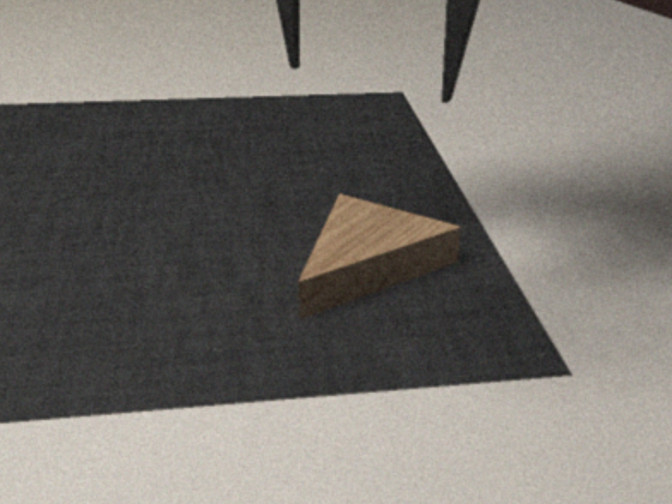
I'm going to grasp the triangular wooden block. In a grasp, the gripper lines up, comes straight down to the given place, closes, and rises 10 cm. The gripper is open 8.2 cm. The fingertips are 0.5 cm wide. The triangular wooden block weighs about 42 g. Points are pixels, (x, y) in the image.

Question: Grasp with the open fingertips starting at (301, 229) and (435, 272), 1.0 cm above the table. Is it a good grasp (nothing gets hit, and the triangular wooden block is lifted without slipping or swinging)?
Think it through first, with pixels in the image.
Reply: Way in: clear.
The fingers overlap it by 1.1 cm from their tips.
Width at the pads: 5.0 cm
Once gripped, the pads press on it about 20° from head-on.
Weight: about 42 g
Center of mass: (367, 249), 0.1 cm horizontally from the middle of where it's gripped
The pads can hold that.
Answer: Yes
